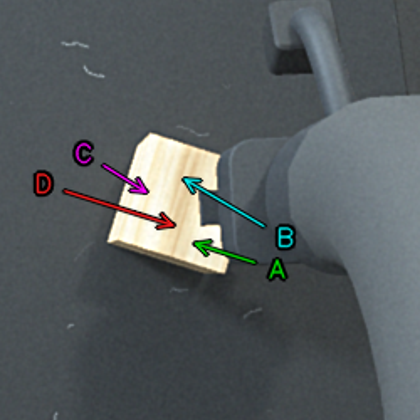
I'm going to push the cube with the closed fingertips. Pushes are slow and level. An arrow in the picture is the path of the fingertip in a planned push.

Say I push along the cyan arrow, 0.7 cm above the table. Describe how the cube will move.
It slides, and turns counterclockwise by about 40° (seen from above).

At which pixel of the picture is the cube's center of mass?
(178, 206)

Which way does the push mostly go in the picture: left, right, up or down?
left

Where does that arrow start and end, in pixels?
From (264, 226) to (185, 179)
